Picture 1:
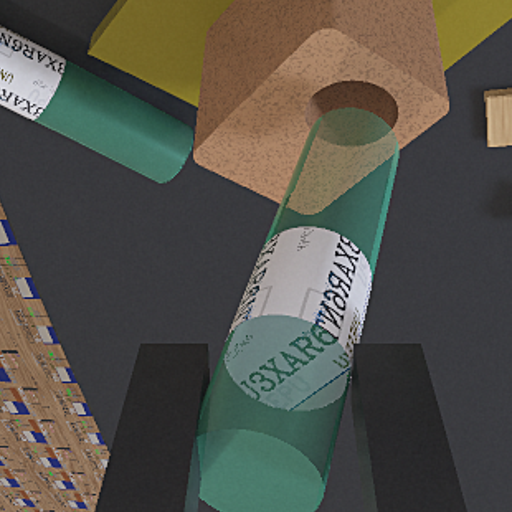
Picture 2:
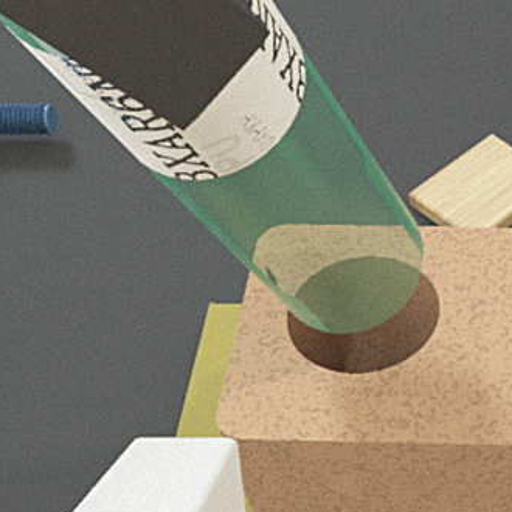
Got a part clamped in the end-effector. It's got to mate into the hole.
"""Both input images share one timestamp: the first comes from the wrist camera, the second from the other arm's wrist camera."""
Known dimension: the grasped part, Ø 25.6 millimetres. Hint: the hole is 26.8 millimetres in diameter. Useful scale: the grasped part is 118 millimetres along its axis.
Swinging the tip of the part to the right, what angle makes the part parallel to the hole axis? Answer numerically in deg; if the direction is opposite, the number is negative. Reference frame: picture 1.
-10

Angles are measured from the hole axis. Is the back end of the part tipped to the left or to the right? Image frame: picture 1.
left

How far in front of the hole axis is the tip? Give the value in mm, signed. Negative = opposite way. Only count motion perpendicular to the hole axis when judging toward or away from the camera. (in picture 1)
0.1

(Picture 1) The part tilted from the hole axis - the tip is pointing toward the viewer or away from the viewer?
Away

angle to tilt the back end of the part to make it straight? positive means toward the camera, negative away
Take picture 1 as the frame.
-18°
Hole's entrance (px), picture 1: (351, 114)
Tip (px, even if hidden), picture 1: (353, 147)
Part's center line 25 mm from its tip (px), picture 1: (338, 194)
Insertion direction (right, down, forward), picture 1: [0.01, -0.87, 0.50]
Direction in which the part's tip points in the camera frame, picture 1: [0.21, -0.66, 0.72]
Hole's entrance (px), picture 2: (363, 313)
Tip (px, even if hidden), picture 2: (351, 263)
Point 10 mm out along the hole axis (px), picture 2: (354, 274)
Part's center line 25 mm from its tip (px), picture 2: (299, 199)
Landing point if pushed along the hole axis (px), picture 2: (362, 313)
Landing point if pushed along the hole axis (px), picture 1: (351, 114)

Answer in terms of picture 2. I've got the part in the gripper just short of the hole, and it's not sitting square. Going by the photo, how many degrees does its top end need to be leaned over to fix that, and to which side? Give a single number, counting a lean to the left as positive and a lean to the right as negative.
-12°

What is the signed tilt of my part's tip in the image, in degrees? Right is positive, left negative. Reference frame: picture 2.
12°
